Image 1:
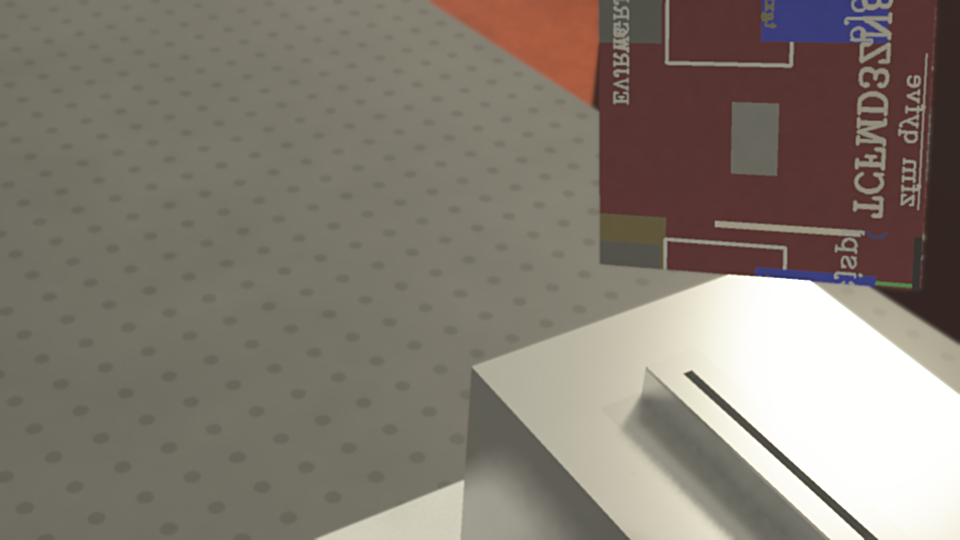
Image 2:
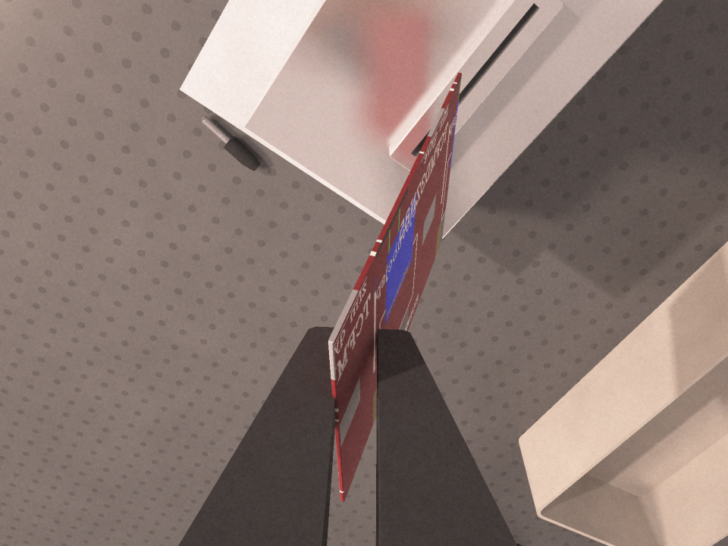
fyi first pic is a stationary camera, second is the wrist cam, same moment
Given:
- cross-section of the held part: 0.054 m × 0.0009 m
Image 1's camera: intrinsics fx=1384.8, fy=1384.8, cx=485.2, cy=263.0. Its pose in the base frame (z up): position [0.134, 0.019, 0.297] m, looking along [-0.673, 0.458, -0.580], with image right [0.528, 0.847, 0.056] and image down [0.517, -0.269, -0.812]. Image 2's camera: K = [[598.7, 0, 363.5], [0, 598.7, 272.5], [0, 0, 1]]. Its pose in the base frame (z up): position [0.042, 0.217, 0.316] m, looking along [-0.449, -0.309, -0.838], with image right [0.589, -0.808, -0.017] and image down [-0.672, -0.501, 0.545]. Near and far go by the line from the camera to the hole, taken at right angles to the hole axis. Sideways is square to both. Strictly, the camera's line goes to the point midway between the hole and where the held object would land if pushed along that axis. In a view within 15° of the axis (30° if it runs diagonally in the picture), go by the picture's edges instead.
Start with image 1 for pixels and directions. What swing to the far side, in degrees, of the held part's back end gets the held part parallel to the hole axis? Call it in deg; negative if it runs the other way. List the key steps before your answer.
If it were straight, the held part would be seen about 55° from end-on
It's seen about 75° from end-on
Its back end leans 75 - 55 = 20° to the far side, so its tip points to the near side
So: -20
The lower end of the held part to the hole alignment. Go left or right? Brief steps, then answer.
Tip at (752,276), hole at (787,462)
Gap along the axis ≈ 30.0 mm
Pushed straight in, it lands at (725,410)
Its miss has a component of 72.3 px left
Scale that way ≈ 5.79 px/mm
Offset = 72.3 / 5.79 = 12.5 mm
So: Right
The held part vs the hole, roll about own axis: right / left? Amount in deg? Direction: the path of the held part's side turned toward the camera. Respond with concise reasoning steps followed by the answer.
Across its tip, its midline runs from (607,264) to (911,289)
Matched to the hole, that would run from (656,248) to (869,310)
So it's rolled about 34° right
So: Right, 34°
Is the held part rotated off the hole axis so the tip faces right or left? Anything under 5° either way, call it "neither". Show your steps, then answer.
Tip at (752,276)
30 mm back along its center line: (757,98)
If it were straight, that would be at (785,120)
The difference has a component of 34.7 px left
At about 6.39 px/mm, that's 34.7 / 6.39 = 5.4 mm
Its back end leans asin(5.4 / 30) = 10° that way, so its tip points right
So: Right
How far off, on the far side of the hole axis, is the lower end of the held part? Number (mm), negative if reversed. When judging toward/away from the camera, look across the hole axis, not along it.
9.6
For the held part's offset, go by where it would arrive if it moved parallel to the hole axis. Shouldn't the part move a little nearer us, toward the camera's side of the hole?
Yes
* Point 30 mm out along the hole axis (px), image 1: (821,326)
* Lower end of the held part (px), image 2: (449,165)
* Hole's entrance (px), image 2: (471,85)
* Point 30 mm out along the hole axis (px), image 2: (486,118)
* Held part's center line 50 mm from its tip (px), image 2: (396,294)
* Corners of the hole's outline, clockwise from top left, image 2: (533,3), (539,8), (416,156), (411,153)
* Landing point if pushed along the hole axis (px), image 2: (439,127)
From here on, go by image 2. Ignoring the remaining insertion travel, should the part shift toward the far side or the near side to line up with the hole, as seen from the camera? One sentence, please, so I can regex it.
It should shift toward the near side.
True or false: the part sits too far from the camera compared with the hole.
True
